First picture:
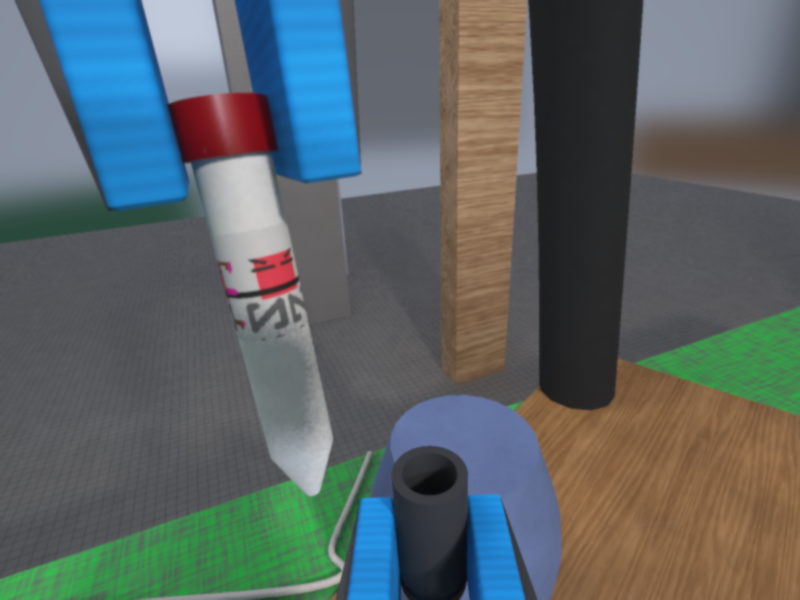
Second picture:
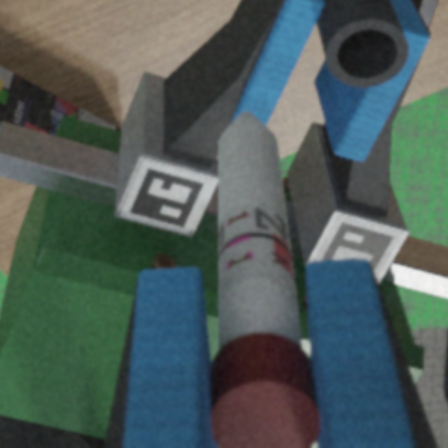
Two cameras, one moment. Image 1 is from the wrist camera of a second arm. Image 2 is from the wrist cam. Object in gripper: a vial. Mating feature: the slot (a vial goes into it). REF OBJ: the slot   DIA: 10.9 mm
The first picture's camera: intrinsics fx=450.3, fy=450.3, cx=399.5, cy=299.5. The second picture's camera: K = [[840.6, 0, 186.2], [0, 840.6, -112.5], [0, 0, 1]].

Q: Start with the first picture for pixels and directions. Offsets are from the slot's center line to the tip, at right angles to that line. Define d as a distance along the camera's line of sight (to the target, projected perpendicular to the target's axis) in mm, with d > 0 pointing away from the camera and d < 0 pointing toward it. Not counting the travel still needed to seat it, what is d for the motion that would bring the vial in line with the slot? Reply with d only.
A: 10.1
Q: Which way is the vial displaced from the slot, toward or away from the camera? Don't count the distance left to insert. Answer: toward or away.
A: toward
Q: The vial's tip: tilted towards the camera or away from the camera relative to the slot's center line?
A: towards
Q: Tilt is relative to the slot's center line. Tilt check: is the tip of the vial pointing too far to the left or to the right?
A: right
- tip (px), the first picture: (312, 490)
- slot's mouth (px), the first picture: (429, 473)
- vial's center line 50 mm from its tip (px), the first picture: (236, 176)
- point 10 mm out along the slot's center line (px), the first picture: (428, 433)
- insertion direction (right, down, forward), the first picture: [0.05, 0.91, 0.42]
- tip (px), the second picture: (246, 117)
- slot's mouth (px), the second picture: (367, 54)
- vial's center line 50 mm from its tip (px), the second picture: (260, 355)
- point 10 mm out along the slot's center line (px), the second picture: (379, 89)
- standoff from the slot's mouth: 10.4 mm
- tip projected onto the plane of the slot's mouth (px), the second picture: (242, 79)
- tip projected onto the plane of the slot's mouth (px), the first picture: (320, 534)
